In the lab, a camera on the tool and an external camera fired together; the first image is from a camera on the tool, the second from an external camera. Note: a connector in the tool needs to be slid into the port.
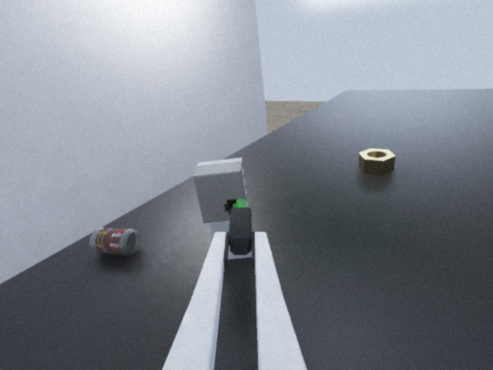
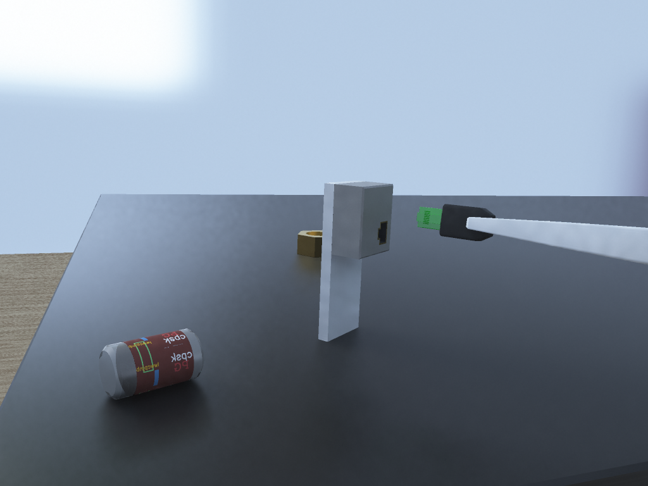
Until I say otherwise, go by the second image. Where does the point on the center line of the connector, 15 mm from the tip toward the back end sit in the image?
[445, 220]
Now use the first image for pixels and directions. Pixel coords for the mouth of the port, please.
[232, 207]
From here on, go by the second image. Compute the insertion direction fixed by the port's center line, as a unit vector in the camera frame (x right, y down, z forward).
[-0.82, -0.14, 0.56]
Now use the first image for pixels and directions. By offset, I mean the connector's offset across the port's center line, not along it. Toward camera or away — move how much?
12.2 mm away from the camera.
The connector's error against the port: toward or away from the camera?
Toward
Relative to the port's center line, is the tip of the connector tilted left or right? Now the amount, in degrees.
0°
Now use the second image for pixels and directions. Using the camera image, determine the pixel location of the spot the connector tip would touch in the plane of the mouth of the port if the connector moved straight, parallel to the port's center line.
[391, 213]
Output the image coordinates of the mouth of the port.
[383, 232]
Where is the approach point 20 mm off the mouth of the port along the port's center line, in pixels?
[414, 237]
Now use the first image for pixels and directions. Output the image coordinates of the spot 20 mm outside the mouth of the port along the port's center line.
[231, 222]
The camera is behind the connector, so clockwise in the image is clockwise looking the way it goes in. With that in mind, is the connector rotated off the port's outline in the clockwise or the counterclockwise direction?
It's rotated off in the clockwise direction.
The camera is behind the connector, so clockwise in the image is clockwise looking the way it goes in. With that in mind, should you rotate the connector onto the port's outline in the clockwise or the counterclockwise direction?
Rotate it in the counterclockwise direction.
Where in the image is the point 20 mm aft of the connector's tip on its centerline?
[241, 223]
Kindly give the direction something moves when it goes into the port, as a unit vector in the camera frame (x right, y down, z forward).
[0.00, -0.43, 0.90]
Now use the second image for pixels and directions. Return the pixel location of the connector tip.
[420, 216]
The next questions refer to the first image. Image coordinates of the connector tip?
[241, 206]
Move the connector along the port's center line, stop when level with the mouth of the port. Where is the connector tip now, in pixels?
[242, 193]
